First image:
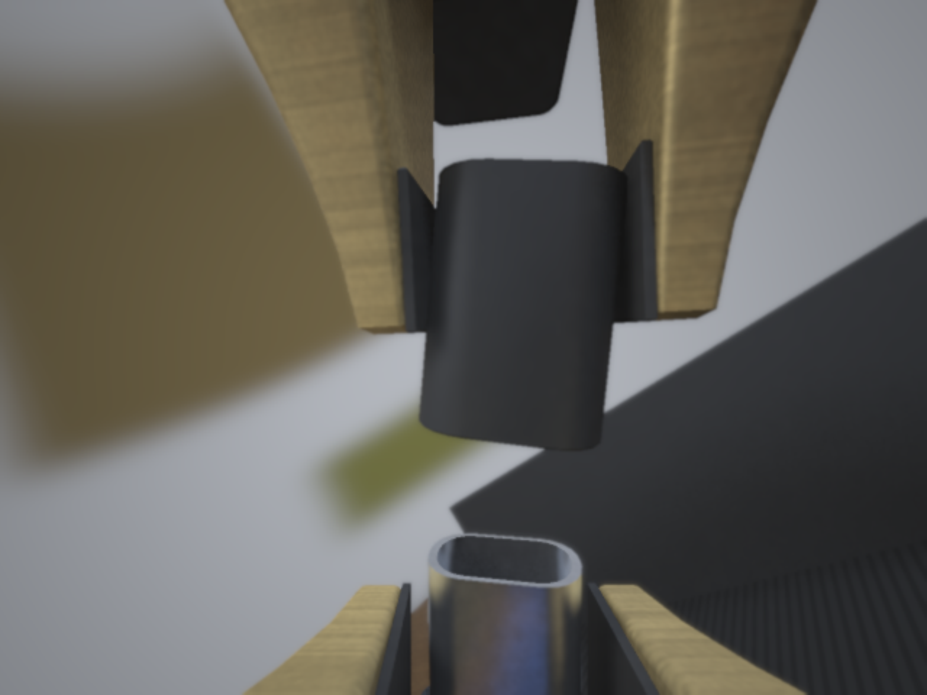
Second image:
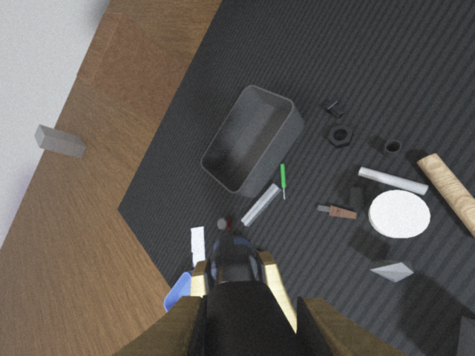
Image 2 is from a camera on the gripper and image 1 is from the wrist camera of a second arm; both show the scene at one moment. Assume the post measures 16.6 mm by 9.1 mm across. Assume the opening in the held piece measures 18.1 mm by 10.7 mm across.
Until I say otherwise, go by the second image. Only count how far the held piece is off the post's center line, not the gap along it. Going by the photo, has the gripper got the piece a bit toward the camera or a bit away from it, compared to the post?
A bit toward the camera, 4.6 mm.
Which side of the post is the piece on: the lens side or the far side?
the lens side
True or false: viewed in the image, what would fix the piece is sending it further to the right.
False
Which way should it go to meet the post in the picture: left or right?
Left
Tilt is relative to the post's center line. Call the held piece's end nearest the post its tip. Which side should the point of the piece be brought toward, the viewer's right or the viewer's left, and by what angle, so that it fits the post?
The viewer's right, 5°
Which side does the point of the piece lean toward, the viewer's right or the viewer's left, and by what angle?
The viewer's left, 5°
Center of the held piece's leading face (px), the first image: [507, 429]
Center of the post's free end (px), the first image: [503, 557]
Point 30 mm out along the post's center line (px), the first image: [502, 281]
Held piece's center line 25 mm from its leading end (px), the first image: [527, 217]
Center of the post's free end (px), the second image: [236, 293]
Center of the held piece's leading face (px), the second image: [239, 302]
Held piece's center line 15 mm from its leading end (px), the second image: [249, 341]
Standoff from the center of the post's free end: 13.1 mm
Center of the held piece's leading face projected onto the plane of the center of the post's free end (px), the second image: [237, 281]
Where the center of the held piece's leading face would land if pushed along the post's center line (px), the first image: [507, 535]
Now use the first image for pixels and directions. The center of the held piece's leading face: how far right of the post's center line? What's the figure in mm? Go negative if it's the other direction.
0.5
